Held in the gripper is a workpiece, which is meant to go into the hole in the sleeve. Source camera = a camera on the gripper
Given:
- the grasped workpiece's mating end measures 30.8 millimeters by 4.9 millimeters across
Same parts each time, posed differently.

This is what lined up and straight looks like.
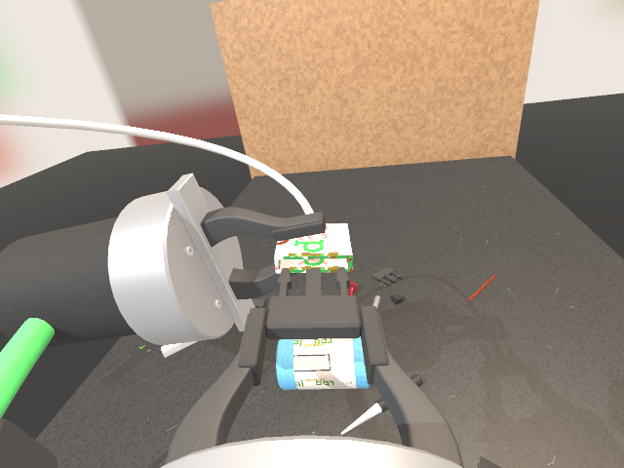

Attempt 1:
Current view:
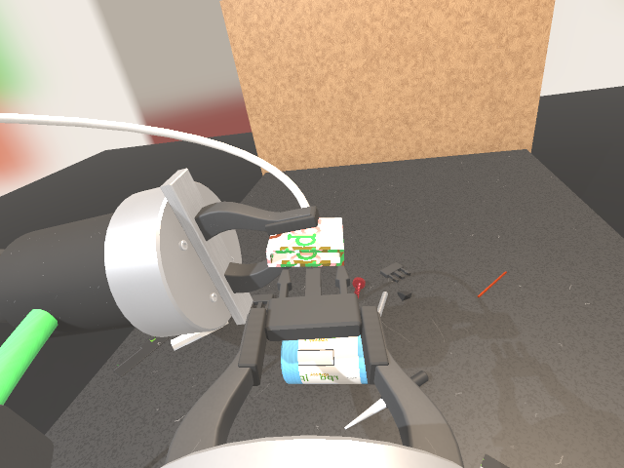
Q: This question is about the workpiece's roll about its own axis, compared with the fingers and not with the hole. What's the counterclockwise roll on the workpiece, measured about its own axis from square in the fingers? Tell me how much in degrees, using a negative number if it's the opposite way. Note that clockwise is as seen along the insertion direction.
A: +4
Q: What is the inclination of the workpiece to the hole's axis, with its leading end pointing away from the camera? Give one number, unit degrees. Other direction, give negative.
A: +1
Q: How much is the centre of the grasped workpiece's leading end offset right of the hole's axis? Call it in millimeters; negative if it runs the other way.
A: +4.2
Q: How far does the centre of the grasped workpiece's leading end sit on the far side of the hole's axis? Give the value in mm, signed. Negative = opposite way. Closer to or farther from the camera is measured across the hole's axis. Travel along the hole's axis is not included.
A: +1.8

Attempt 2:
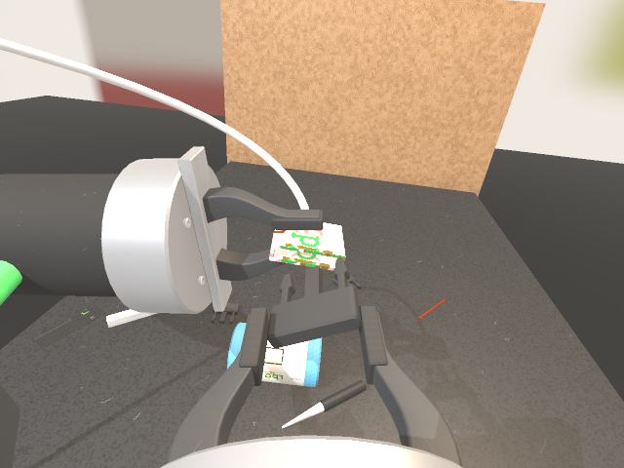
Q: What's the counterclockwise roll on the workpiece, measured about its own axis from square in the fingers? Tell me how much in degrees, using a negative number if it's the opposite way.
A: +19
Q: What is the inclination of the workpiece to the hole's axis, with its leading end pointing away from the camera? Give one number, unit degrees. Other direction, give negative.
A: -2
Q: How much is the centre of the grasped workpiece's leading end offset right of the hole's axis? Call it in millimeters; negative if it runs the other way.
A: +3.3
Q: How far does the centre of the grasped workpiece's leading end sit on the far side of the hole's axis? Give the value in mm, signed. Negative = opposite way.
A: -2.2

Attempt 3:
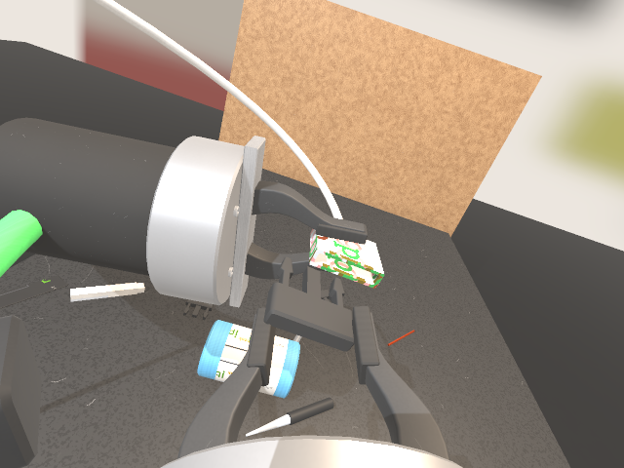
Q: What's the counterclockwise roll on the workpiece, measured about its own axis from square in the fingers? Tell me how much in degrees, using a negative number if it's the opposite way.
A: -29
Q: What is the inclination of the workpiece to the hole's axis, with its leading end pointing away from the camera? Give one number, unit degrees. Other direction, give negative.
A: -2
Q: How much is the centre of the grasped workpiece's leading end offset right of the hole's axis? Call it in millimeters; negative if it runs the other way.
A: -16.4
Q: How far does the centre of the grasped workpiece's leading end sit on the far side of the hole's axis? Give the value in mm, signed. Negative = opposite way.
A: -6.2

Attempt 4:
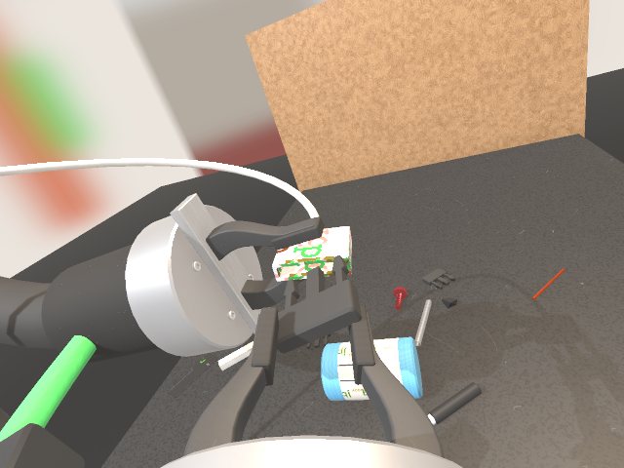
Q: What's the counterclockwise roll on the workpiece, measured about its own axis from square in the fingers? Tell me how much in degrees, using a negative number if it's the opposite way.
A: +32
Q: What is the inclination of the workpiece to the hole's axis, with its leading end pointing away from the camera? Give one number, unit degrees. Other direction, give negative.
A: 0
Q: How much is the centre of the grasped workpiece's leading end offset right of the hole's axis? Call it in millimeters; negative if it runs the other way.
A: +2.0
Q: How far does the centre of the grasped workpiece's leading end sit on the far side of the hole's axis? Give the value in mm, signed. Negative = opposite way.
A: -2.0
